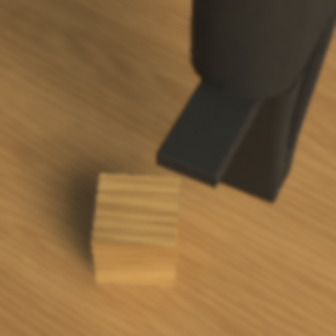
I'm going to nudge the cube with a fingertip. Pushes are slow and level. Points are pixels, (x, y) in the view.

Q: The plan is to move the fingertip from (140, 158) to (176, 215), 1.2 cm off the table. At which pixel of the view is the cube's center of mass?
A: (137, 230)

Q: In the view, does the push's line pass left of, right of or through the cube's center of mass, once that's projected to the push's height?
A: Right of it

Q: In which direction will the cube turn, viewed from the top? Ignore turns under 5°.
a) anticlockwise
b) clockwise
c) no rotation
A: b
